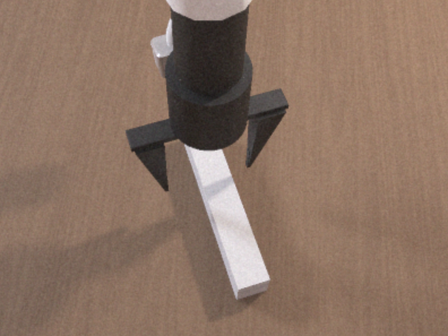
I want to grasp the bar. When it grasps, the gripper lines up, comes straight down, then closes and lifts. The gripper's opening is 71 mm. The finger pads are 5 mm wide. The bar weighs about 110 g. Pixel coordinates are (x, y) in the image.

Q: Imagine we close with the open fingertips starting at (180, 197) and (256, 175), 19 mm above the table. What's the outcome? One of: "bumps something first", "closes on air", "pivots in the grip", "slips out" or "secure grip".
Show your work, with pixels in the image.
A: Way in: clear.
The fingers overlap it by 9 mm from their tips.
Width at the pads: 26 mm
Once gripped, the pads press on it head-on.
Weight: about 110 g
Center of mass: (222, 203), 15 mm horizontally from the middle of where it's gripped
The pads can hold that.
Answer: secure grip
